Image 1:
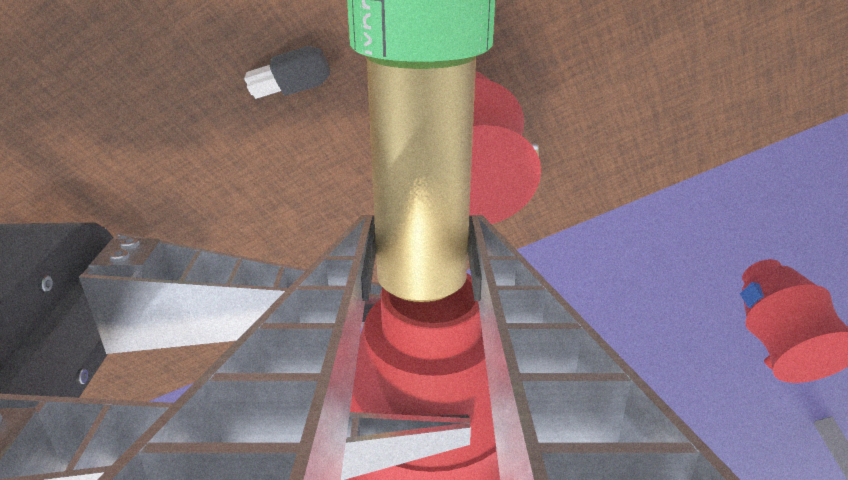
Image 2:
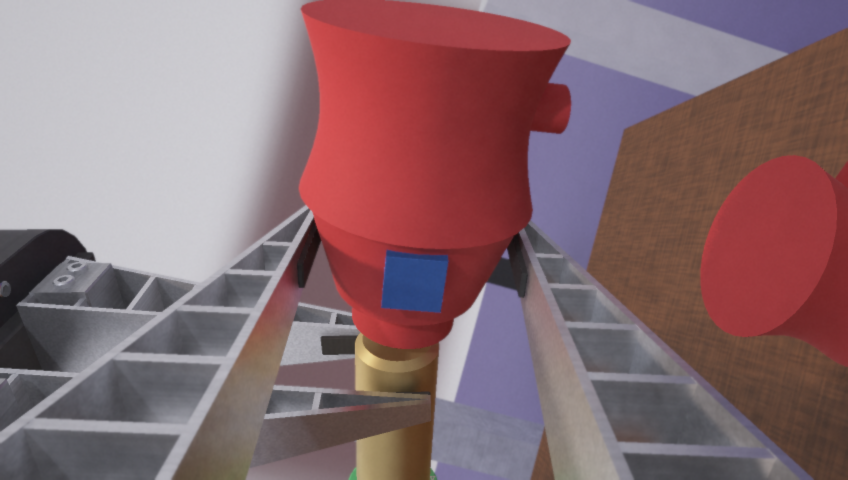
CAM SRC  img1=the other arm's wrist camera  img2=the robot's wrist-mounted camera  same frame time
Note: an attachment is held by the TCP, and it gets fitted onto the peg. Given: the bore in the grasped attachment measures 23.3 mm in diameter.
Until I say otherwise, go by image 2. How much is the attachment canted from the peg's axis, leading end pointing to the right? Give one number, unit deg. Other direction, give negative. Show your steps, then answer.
Leading end at (402, 317)
50 mm back along its center line: (423, 140)
If it were straight, that would be at (409, 139)
The difference has a component of 14.2 px to the right
At about 4.34 px/mm, that's 14.2 / 4.34 = 3.3 mm
Its tail end leans asin(3.3 / 50) = 4° that way, so its leading end points to the left
So: -4
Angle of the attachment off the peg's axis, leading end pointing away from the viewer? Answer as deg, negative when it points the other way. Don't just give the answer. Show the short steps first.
If it were straight, the attachment would be seen about 54° from end-on
It's seen about 54° from end-on
Its tail end leans 54 - 54 = 0°
So: 0
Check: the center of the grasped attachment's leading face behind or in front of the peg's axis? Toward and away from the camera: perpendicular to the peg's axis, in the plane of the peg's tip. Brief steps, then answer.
Image 2: leading end at (402, 317), peg at (397, 338)
Image 1: leading end at (432, 293), peg at (421, 280)
Let g be the gap along the axis, d the offset away from image 2's camera, and s the offset to the right in image 2
s ≈ 1.3 mm
In image 2 it looks 5.7 mm out along the axis: 0.79 g + 0.61 d = 5.7
In image 1 it looks 2.8 mm across the axis (right is positive): 1.0 d = 2.8
Solving: g = 5.1 mm, d = 2.8 mm
So: Behind
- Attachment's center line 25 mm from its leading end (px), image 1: (430, 360)
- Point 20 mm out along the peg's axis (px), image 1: (422, 340)
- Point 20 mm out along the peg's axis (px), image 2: (399, 275)
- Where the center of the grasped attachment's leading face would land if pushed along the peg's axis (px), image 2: (402, 332)
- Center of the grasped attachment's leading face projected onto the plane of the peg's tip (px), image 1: (432, 277)
